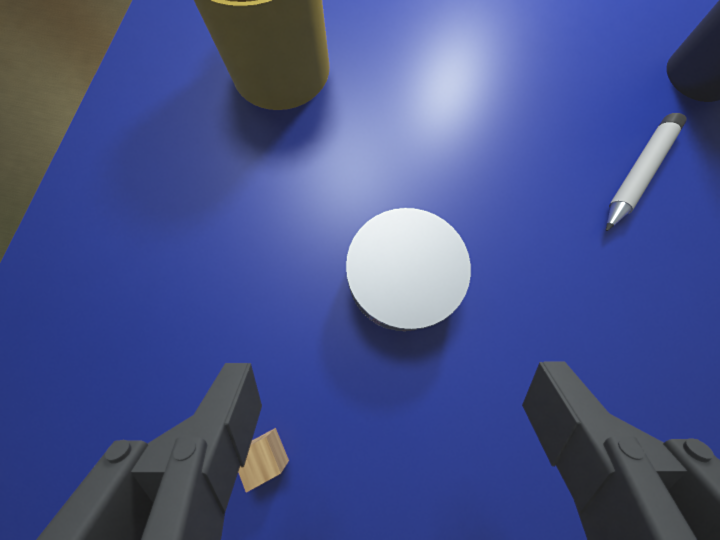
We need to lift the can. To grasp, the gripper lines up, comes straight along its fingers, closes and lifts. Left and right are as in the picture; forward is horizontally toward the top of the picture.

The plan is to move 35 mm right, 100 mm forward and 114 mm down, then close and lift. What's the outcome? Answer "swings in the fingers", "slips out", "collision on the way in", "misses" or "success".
collision on the way in
